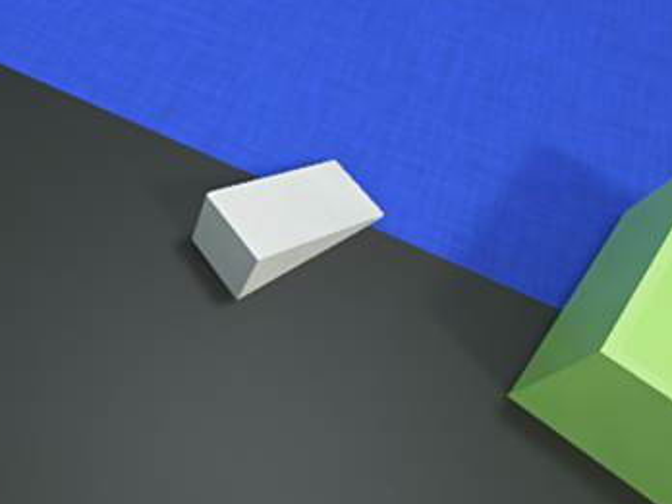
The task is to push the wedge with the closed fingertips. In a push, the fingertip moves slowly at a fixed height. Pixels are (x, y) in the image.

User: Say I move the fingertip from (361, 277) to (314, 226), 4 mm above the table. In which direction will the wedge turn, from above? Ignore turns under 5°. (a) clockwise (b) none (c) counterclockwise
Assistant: c
